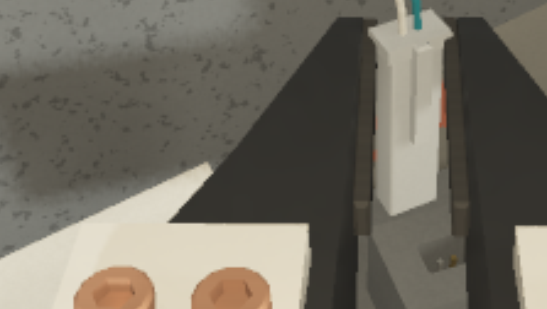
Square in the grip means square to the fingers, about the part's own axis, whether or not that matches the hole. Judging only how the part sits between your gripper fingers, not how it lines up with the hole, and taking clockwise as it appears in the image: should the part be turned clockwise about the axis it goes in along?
Yes

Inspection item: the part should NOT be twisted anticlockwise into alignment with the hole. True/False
True

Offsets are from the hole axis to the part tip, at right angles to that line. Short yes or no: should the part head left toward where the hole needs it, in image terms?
No

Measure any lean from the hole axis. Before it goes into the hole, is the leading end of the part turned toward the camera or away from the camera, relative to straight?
toward

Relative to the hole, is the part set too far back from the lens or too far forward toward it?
Too far back from the lens, 3.4 mm.

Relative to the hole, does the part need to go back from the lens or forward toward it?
Forward toward the lens, 3.4 mm.

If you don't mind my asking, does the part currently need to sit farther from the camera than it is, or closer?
closer
